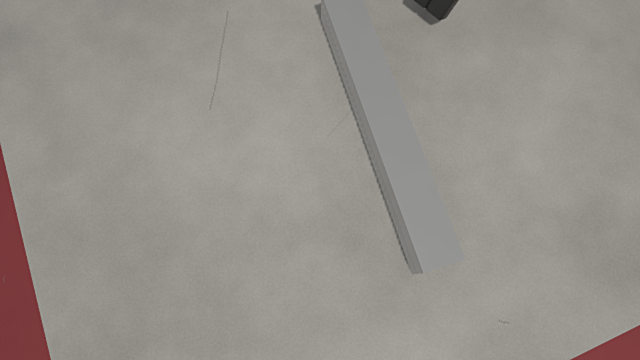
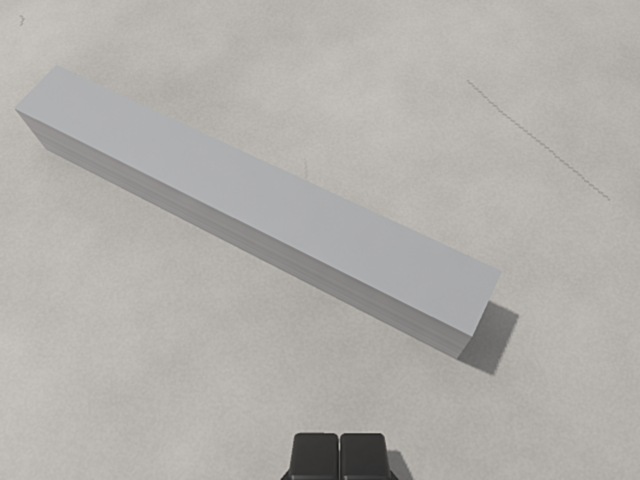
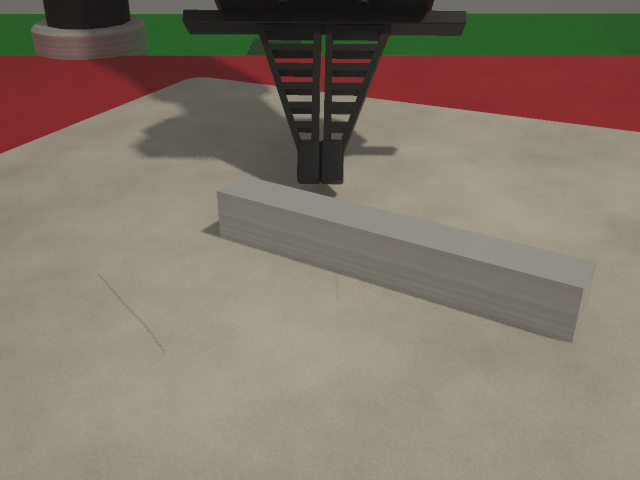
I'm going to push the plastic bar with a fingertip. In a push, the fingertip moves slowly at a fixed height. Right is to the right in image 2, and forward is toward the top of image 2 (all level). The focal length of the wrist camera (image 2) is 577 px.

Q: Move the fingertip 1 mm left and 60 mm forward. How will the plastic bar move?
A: It slides, and turns counterclockwise by about 20° (seen from above).

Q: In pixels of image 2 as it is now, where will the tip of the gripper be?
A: (332, 209)

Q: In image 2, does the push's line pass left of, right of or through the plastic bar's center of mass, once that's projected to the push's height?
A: Right of it
